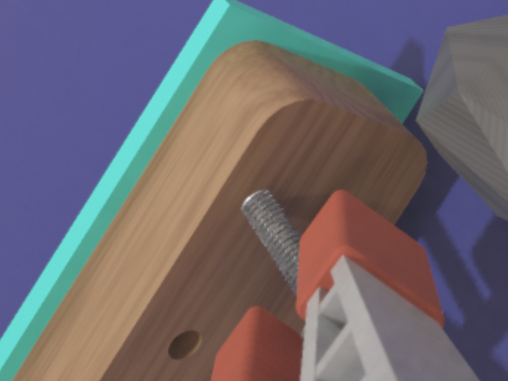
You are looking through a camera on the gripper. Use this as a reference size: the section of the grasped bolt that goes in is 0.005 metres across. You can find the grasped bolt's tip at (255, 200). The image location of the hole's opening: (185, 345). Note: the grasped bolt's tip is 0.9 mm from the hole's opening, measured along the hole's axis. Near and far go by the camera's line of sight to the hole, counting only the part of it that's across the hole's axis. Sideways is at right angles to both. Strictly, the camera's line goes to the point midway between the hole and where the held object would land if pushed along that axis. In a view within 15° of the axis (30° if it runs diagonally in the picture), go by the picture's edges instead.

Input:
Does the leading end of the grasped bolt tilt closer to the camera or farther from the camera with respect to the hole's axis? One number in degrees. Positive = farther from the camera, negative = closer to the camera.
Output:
-20
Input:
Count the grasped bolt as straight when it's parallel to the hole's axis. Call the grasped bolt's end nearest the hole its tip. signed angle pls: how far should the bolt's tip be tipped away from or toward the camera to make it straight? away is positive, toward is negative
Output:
+20°
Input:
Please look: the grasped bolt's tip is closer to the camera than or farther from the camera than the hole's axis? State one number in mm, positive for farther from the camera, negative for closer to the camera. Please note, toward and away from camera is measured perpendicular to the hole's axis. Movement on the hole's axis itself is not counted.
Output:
-17.4
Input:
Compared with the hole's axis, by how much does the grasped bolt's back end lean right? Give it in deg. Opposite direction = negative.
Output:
0
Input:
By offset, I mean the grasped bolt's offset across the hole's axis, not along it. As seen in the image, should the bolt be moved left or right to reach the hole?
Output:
Left
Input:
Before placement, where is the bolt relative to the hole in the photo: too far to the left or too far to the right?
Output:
It's too far to the right.
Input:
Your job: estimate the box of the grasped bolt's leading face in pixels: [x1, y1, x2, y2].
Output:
[240, 188, 269, 211]
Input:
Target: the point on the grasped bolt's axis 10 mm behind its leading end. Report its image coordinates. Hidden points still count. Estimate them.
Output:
(292, 257)
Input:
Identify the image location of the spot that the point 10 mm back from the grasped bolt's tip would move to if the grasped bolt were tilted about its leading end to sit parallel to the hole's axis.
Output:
(286, 244)
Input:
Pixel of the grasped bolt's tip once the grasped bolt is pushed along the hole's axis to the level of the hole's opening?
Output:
(252, 196)
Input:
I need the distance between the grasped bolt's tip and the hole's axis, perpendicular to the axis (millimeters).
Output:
25.6 mm
